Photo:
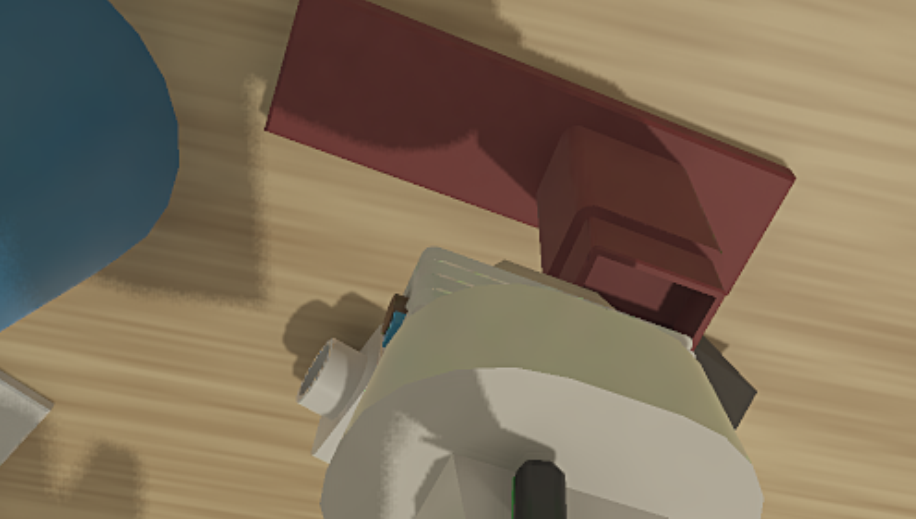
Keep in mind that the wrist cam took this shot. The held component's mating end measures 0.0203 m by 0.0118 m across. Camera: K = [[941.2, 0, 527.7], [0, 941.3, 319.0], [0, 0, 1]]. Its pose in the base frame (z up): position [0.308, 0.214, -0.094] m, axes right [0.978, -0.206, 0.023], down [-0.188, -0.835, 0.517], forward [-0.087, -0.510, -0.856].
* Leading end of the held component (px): [538, 297]
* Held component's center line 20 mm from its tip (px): [540, 390]
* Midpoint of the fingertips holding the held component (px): [528, 518]
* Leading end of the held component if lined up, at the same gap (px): [647, 332]
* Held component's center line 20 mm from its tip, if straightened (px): [543, 373]
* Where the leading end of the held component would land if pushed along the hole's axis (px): [537, 273]

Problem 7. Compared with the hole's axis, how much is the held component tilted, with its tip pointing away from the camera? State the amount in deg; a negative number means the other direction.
-8

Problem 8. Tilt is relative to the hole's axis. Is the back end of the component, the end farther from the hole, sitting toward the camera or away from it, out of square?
Away from it

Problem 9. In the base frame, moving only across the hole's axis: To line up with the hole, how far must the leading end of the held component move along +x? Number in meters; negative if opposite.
0.0150

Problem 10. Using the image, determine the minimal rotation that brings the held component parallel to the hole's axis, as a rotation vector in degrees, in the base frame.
[-8, 3, 0]

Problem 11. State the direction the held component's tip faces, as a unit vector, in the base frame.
[0.05, 0.13, -0.99]

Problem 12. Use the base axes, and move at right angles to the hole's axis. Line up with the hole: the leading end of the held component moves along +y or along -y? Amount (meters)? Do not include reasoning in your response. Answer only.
0.0097 m -y

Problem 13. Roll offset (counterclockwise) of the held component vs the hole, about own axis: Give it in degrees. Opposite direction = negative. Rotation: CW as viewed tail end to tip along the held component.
-2

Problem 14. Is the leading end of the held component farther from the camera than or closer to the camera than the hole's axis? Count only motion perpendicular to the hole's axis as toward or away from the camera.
Closer

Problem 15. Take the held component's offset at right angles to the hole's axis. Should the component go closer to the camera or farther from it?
Farther

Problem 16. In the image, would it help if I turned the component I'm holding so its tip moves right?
No

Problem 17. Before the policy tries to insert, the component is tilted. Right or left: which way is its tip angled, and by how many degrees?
Right, 3 degrees

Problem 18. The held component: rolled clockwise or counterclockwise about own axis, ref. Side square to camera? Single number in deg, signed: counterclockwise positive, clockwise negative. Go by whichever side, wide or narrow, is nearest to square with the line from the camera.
-25
